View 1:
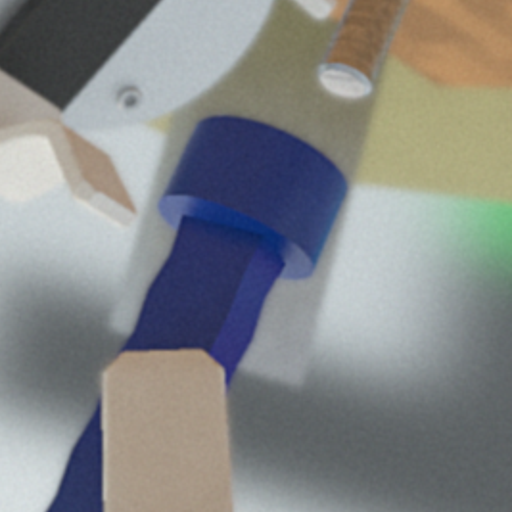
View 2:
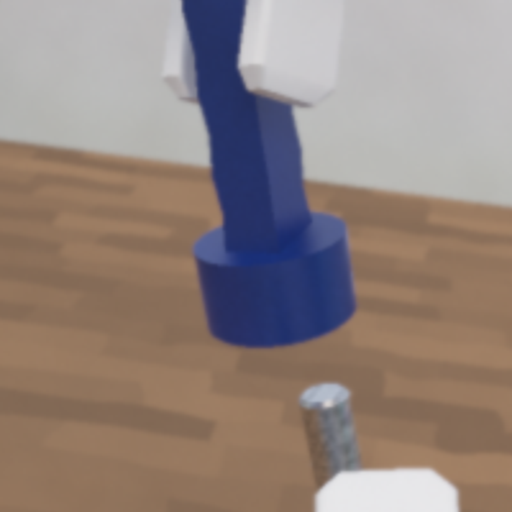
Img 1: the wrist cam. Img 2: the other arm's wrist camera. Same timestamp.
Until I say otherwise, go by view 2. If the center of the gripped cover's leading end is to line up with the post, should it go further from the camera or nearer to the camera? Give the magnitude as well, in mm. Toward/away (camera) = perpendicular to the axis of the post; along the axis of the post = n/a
Further, 2.3 mm
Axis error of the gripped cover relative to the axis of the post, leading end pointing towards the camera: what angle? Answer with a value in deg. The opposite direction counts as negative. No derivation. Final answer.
-3
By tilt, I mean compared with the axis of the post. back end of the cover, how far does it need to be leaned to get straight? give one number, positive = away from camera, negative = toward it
+3°
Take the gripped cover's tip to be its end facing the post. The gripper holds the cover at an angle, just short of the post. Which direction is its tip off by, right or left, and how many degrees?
Left, 2 degrees
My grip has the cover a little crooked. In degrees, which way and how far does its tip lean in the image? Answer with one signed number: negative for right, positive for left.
2°
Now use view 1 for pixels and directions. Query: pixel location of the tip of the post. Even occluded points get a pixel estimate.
(342, 84)
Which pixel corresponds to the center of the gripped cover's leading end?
(270, 158)
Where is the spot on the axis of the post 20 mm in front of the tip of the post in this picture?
(274, 237)
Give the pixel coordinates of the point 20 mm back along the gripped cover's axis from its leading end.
(194, 325)
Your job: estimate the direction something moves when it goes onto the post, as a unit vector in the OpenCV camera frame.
[0.44, -0.81, 0.39]
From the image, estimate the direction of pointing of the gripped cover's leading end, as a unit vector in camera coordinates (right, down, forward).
[0.43, -0.84, 0.33]
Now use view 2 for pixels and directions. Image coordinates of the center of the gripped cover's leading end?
(282, 316)
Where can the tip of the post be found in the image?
(323, 392)
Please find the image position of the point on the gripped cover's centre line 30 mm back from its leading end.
(241, 61)
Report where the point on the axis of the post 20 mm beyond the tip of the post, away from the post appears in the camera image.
(293, 239)
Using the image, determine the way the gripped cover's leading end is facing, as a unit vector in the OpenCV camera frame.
[0.13, 0.91, 0.39]
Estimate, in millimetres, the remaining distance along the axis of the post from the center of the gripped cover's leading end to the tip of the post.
11.7 mm
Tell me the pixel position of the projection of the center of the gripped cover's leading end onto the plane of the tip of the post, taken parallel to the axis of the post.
(300, 405)
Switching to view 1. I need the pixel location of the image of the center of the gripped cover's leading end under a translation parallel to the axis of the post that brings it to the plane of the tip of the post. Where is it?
(310, 72)
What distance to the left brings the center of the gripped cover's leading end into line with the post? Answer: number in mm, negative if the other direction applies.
-3.8
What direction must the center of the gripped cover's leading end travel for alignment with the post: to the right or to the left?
Right
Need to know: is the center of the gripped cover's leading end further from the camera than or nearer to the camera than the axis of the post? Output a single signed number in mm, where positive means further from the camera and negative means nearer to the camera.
0.2
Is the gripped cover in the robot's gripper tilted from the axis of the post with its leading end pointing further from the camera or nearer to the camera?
Nearer
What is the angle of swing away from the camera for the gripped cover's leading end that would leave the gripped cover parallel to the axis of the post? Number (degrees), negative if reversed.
4
